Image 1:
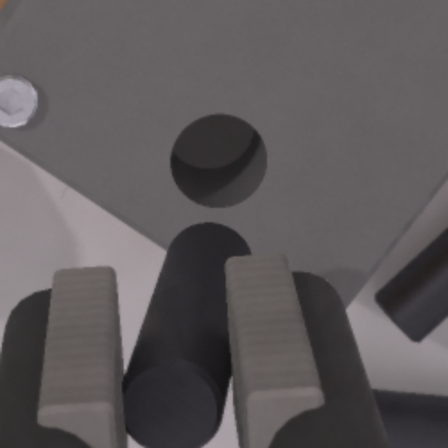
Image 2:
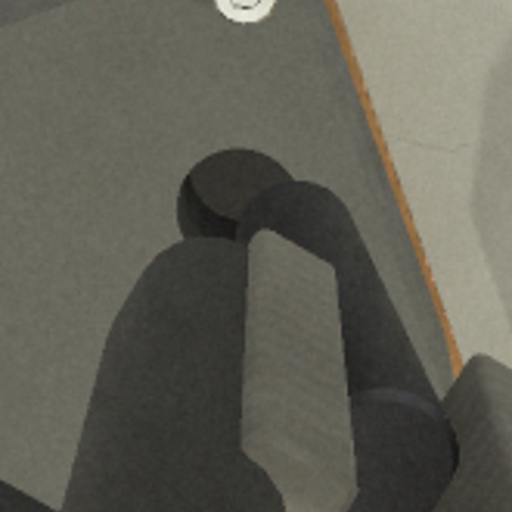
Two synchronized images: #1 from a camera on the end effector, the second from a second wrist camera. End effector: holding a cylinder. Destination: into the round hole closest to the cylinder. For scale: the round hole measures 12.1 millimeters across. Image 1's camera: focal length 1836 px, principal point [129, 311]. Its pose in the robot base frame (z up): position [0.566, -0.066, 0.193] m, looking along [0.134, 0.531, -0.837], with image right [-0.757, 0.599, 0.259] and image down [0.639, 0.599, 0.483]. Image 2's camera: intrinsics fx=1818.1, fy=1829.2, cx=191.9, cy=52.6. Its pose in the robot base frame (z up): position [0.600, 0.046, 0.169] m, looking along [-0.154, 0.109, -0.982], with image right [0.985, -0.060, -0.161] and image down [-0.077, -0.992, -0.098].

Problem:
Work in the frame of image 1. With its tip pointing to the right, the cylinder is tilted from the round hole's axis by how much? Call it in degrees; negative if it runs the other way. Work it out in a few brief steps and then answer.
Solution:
Tip at [209, 262]
30 mm back along its center line: [182, 363]
If it were straight, that would be at [229, 359]
The difference has a component of 47.0 px to the left
At about 10.14 px/mm, that's 47.0 / 10.14 = 4.6 mm
Its rear end leans asin(4.6 / 30) = 9° that way, so its tip points to the right
Answer: 9

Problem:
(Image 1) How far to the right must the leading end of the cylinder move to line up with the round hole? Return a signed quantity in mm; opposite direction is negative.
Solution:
3.7

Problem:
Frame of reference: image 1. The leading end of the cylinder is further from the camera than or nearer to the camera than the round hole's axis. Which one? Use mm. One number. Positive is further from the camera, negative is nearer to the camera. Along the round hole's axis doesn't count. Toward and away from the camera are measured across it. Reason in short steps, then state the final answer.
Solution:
Image 1: tip at [209, 262], round hole at [218, 161]
Image 2: tip at [294, 236], round hole at [239, 210]
Let g be the gap along the axis, d the offset away from image 1's camera, and s the offset to the right in image 1
s ≈ -3.7 mm
In image 1 it looks 10.8 mm out along the axis: 0.27 g + 0.96 d + 0.03 s = 10.8
In image 2 it looks 1.4 mm out along the axis: 0.26 g - 0.94 d - 0.23 s = 1.4
Solving: g = 21.4 mm, d = 5.3 mm
Answer: 5.3

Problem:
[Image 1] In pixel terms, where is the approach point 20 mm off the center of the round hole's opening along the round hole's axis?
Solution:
[230, 208]

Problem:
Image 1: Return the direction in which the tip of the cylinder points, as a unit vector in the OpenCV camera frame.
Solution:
[0.13, -0.36, 0.92]

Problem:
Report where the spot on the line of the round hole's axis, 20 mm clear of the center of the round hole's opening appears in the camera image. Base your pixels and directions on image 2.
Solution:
[230, 272]

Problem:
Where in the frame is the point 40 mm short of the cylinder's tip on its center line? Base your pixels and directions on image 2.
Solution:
[378, 459]

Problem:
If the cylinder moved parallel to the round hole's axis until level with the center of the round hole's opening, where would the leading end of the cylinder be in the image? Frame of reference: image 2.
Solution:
[295, 173]

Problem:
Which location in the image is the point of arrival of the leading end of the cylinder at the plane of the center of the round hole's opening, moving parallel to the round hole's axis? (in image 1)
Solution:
[199, 208]
